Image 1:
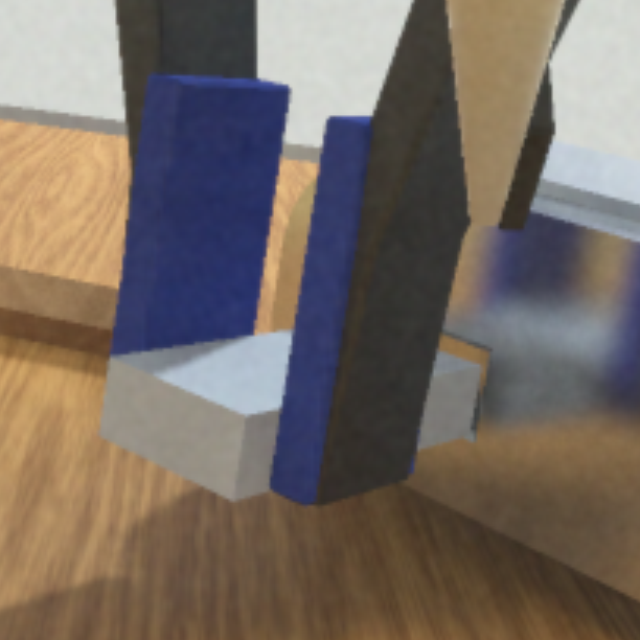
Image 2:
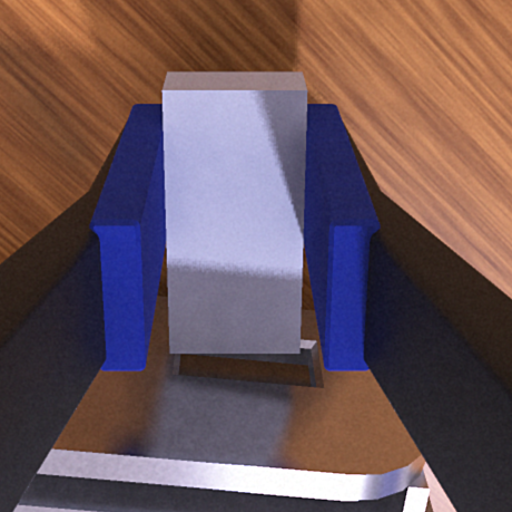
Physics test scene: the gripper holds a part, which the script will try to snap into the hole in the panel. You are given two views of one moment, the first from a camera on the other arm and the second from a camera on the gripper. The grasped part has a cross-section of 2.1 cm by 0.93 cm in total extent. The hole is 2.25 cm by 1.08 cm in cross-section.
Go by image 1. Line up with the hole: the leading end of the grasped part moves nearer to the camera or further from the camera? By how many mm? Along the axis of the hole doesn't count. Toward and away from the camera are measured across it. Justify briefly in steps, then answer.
Image 1: leading end at (409, 376), hole at (413, 367)
Image 2: leading end at (234, 336), hole at (247, 356)
Let g be the gap along the axis, d the offset away from image 1's camera, and s the offset downward in image 1
s ≈ 1.1 mm
In image 1 it looks 0.7 mm out along the axis: 0.67 g + 0.74 d = 0.7
In image 2 it looks -2.6 mm across the axis (right is positive): 0.88 d - 0.48 s = -2.6
Solving: g = 3.6 mm, d = -2.4 mm
Final answer: further, 2.4 mm
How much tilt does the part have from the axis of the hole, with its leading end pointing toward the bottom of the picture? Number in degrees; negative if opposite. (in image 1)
-2
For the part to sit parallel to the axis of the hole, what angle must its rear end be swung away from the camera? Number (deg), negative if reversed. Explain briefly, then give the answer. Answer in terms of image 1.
If it were straight, the part would be seen about 42° from end-on
It's seen about 37° from end-on
Its rear end leans 42 - 37 = 5° nearer to the camera, so its leading end points further from the camera
Final answer: +5
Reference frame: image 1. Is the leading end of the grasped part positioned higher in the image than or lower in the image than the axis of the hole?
lower
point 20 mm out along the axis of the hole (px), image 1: (307, 381)
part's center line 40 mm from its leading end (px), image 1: (197, 420)
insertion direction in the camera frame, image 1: [0.72, 0.00, 0.70]
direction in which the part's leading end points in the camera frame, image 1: [0.64, -0.02, 0.77]
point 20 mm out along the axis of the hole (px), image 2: (261, 250)
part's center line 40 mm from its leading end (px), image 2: (234, 108)
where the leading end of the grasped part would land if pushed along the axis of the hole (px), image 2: (232, 355)
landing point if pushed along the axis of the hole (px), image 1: (428, 373)
